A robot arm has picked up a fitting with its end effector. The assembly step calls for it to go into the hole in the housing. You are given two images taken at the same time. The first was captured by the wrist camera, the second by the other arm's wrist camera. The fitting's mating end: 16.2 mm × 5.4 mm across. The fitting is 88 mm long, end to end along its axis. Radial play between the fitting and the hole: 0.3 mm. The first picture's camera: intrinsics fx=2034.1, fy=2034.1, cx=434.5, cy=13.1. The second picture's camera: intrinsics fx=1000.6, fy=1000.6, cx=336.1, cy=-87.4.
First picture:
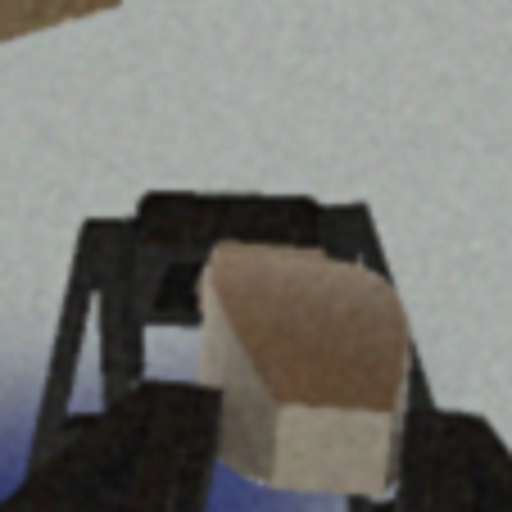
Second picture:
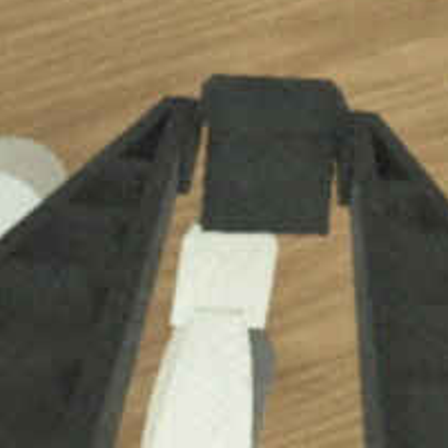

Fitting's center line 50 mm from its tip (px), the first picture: [296, 350]
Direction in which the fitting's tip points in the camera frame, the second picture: [0.17, -0.96, -0.21]
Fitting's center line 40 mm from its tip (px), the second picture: [200, 418]
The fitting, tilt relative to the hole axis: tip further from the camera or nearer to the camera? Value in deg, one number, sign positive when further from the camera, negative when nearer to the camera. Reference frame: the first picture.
6.6
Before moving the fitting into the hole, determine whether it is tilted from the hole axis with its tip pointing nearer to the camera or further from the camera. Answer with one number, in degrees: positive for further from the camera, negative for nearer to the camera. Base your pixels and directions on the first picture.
6.6
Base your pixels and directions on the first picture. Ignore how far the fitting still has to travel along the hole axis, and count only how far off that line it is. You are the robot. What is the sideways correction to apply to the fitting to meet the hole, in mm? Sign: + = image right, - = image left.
-5 mm
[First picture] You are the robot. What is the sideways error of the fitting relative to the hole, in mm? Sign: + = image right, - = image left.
+5 mm
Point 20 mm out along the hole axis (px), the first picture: [216, 339]
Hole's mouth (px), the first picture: [222, 288]
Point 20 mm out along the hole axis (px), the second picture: [254, 332]
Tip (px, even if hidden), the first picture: [266, 264]
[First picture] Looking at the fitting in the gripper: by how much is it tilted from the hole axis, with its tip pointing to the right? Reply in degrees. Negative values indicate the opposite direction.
-3.6
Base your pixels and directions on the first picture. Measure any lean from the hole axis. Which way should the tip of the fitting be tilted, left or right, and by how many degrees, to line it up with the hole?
Right, 3.6 degrees
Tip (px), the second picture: [232, 220]
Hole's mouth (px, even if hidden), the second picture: [263, 221]
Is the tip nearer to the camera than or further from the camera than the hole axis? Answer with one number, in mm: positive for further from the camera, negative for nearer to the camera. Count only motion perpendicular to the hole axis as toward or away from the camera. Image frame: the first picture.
-4
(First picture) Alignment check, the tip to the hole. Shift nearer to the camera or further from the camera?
Further
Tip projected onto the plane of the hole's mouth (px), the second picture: [232, 211]
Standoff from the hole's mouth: 2 mm
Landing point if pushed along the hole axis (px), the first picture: [266, 261]
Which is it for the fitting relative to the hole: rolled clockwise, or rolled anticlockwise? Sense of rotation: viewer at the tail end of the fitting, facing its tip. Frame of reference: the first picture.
Clockwise
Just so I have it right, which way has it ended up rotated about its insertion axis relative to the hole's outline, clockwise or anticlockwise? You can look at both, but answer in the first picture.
Clockwise
